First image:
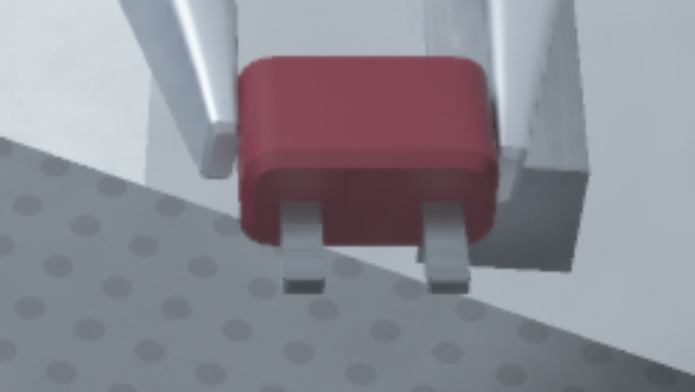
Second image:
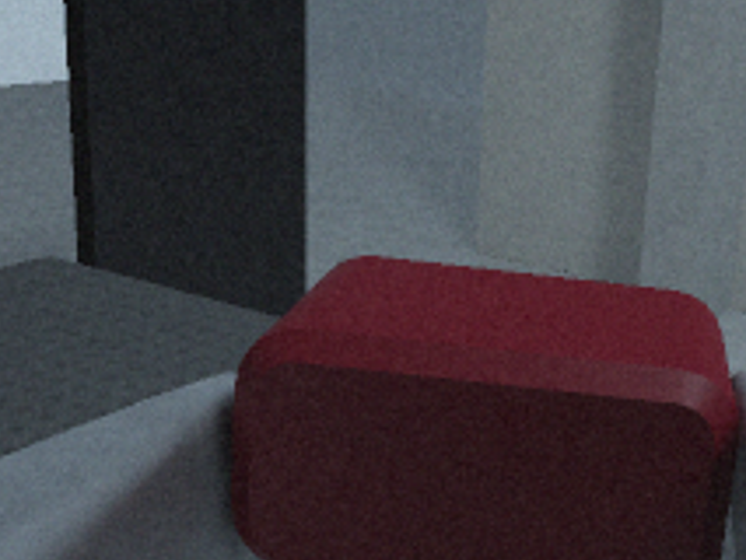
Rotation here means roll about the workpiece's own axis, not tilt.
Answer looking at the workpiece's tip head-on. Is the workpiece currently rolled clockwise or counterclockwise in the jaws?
Counterclockwise
